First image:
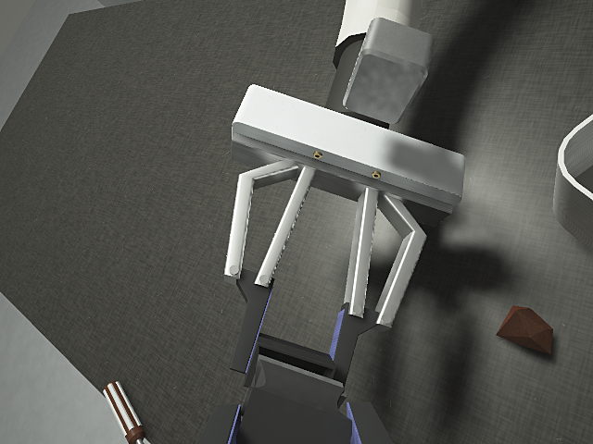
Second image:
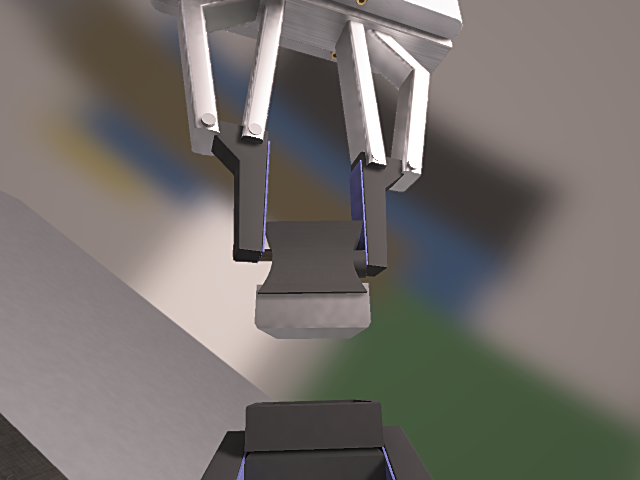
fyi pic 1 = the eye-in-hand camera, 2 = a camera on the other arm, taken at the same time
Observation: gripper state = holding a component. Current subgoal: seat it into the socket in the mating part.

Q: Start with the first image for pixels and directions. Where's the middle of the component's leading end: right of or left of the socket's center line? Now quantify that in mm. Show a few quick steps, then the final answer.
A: Leading end at [293, 387], socket at [290, 376]
Gap along the axis ≈ 19.1 mm
Pushed straight in, it lands at [291, 372]
Its miss has a component of 1.2 px right
Scale that way ≈ 2.37 px/mm
Offset = 1.2 / 2.37 = 0.5 mm
So: 0.5 mm right
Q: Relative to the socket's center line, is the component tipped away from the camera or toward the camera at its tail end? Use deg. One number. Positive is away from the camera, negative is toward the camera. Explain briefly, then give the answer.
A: Leading end at [293, 387]
30 mm back along its center line: [293, 430]
If it were straight, that would be at [299, 421]
The difference has a component of 8.6 px away from the camera
At about 3.51 px/mm, that's 8.6 / 3.51 = 2.5 mm
Its tail end leans asin(2.5 / 30) = 5° that way, so its leading end points toward the camera
So: 5
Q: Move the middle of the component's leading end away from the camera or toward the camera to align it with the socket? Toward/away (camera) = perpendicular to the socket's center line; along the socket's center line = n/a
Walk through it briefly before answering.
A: The first image: leading end at [293, 387], socket at [290, 376]
The second image: leading end at [313, 333], socket at [313, 402]
Let g be the gap along the axis, d the offset away from the first image's camera, and s the offset to the right in the first image
s ≈ 0.5 mm
In the first image it looks 3.9 mm out along the axis: 0.29 g + 0.96 d = 3.9
In the second image it looks 19.0 mm out along the axis: 1.0 g + 0.04 d - 0.02 s = 19.0
Solving: g = 19.1 mm, d = -1.7 mm
So: away
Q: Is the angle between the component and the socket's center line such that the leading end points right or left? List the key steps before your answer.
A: Leading end at [293, 387]
30 mm back along its center line: [293, 430]
If it were straight, that would be at [299, 421]
The difference has a component of 6.6 px left
At about 3.39 px/mm, that's 6.6 / 3.39 = 1.9 mm
Its tail end leans asin(1.9 / 30) = 4° that way, so its leading end points right
So: right
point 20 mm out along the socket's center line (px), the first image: [293, 393]
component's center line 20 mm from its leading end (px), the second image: [313, 270]
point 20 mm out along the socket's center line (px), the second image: [312, 331]
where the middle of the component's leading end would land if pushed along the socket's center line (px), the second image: [314, 402]
